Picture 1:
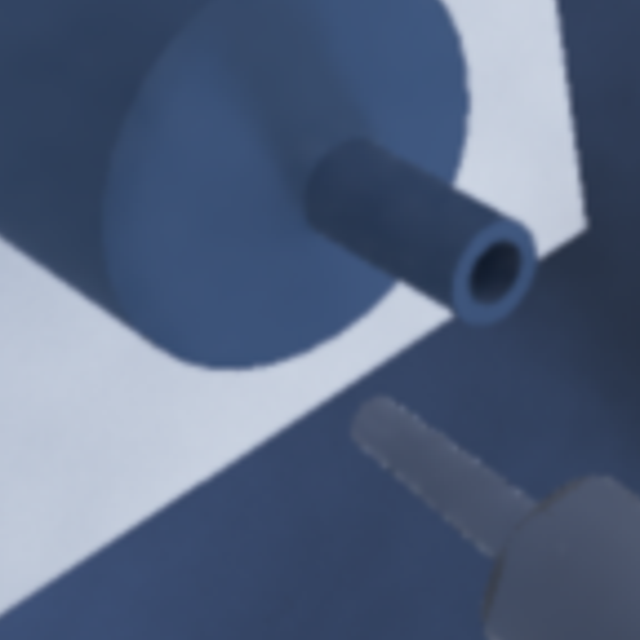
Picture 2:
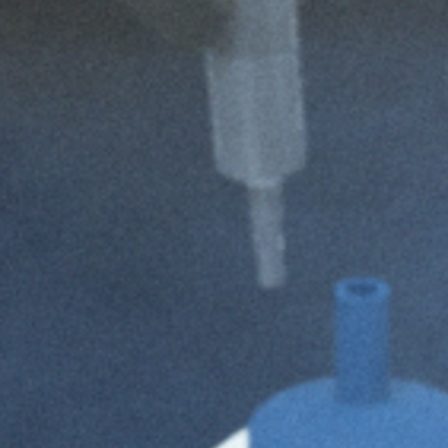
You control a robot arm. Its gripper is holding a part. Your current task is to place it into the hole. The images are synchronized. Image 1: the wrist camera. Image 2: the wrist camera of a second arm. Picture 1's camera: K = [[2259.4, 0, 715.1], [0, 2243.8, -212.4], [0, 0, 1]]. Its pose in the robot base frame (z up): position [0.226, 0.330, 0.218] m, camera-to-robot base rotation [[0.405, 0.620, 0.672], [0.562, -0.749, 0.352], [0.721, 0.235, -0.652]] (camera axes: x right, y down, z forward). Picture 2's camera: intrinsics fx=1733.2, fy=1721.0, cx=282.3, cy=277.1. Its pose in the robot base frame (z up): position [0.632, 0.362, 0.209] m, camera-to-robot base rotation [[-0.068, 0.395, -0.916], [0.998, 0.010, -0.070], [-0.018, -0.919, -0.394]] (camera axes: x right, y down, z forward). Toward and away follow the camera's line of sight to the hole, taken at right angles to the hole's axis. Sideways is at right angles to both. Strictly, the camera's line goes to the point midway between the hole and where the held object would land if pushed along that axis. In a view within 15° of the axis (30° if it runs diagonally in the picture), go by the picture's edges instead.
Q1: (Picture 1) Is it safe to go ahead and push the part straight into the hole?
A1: No. Swing the part's rear end 3.5 deg up in the image and 3.1 deg towards the camera, pivoting on its tip. Shift the part 15 mm up in the image and 4 mm away from the camera. Then slide it straight in.
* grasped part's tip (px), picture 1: (371, 419)
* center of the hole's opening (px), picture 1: (495, 272)
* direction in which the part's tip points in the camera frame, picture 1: [-0.71, -0.31, 0.63]
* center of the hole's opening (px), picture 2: (362, 289)
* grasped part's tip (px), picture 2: (272, 281)
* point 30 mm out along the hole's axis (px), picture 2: (362, 118)
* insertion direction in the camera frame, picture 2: [0.02, 0.92, 0.39]
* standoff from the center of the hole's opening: 0 mm
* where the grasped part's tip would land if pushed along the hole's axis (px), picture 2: (272, 283)
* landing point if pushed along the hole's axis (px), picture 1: (369, 417)
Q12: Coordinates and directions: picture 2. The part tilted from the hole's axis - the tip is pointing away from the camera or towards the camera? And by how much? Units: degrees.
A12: 3.3 deg away
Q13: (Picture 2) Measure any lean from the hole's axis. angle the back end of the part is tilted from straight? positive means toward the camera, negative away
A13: +3.3°
